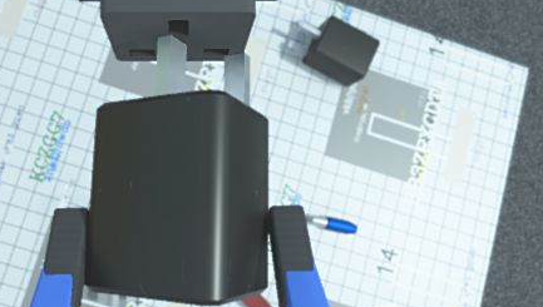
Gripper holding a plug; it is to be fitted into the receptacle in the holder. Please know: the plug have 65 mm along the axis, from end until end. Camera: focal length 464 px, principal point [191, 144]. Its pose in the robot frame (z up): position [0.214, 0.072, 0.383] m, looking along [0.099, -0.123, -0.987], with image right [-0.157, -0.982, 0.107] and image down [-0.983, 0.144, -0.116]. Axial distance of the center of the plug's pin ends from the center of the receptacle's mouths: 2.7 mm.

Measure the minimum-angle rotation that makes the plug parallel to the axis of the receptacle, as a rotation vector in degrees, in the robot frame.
[0, 1, 2]
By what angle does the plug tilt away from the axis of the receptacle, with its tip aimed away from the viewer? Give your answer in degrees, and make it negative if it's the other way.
-0.6
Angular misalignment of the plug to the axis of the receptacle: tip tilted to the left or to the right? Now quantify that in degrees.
2.6 deg right
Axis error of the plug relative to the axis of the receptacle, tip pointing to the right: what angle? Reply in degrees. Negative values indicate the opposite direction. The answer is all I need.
2.6
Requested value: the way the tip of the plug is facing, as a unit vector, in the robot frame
[0.98, -0.20, -0.05]
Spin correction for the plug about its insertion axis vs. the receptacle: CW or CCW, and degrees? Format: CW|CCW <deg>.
CW 30.7
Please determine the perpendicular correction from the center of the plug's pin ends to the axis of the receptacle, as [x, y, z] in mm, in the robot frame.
[0.4, 2.3, 0.4]
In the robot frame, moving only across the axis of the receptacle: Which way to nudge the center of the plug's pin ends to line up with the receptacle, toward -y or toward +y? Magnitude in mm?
2.3 mm +y
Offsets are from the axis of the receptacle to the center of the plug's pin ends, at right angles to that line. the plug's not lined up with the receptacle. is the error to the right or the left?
to the right
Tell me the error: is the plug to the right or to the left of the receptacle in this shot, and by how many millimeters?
To the right, 2.3 millimeters
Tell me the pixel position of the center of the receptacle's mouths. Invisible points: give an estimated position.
[178, 39]
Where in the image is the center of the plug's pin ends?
[187, 49]
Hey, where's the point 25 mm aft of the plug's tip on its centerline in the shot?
[183, 138]
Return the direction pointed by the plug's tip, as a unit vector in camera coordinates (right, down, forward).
[0.03, -0.98, 0.17]
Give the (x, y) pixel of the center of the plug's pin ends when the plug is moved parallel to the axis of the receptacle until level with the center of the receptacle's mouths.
[186, 40]
